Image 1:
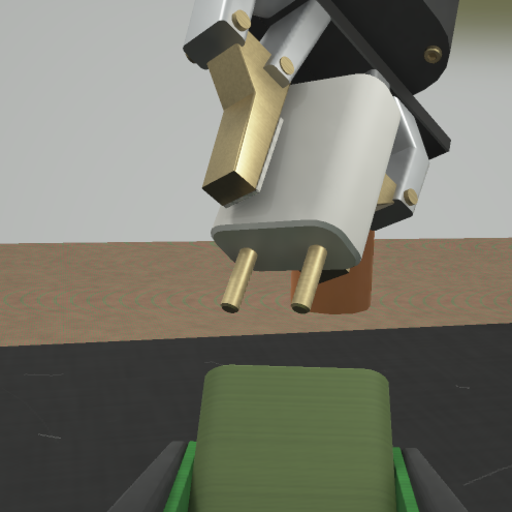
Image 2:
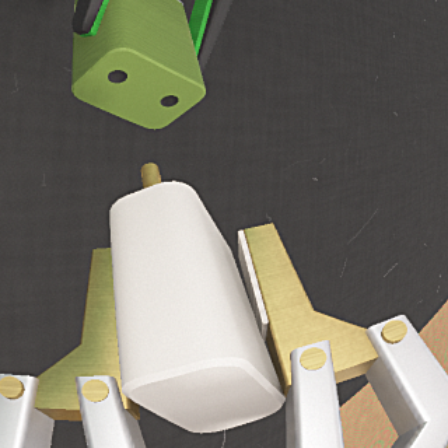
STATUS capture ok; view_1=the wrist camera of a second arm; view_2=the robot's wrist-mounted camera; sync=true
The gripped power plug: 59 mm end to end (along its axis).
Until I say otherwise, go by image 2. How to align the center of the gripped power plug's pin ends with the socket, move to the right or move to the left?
Left

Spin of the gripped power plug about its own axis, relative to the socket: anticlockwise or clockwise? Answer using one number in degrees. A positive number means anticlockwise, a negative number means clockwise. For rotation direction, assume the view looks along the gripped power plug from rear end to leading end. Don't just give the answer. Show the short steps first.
Across its leading end, its midline runs from (157, 196) to (172, 190)
Matched to the socket, that would run from (159, 198) to (170, 188)
So it's rolled about 27° clockwise
Answer: -27

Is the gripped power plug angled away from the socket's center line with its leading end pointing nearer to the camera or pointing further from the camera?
Further

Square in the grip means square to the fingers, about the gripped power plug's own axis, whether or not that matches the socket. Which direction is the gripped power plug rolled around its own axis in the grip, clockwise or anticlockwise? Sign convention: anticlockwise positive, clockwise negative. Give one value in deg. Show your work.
Across its leading end, its midline runs from (157, 196) to (172, 190)
Square in the fingers, that would run from (156, 194) to (173, 191)
So it's rolled about 16° anticlockwise
Answer: 16

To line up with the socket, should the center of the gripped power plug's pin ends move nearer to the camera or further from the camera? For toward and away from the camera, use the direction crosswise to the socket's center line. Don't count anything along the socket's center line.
Nearer

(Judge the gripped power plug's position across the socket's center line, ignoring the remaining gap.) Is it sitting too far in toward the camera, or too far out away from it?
Too far out away from it
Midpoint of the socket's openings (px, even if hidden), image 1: (298, 397)
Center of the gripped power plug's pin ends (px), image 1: (263, 309)
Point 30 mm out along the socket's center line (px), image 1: (301, 284)
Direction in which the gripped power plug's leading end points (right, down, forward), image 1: [-0.26, 0.87, -0.43]
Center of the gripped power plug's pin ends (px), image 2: (165, 193)
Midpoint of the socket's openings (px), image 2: (144, 89)
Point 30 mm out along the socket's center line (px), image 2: (157, 183)
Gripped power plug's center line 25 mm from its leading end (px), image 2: (180, 265)
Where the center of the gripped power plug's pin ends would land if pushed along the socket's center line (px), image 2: (152, 110)
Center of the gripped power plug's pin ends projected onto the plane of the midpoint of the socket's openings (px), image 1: (255, 414)

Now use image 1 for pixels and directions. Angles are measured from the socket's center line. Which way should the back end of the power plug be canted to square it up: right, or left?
It should be canted left.

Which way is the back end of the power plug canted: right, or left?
It's canted right.
